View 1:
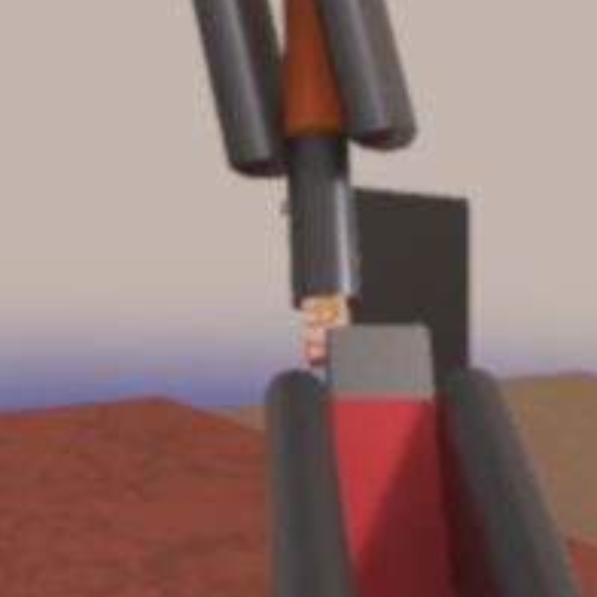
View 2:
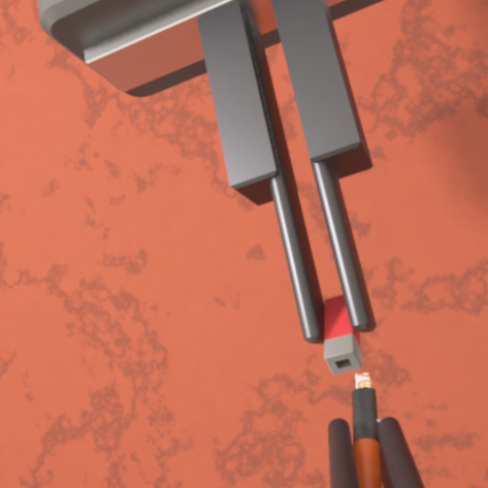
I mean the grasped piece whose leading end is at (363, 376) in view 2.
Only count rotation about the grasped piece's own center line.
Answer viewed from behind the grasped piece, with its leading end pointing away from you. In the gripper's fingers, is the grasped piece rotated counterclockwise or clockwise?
Counterclockwise
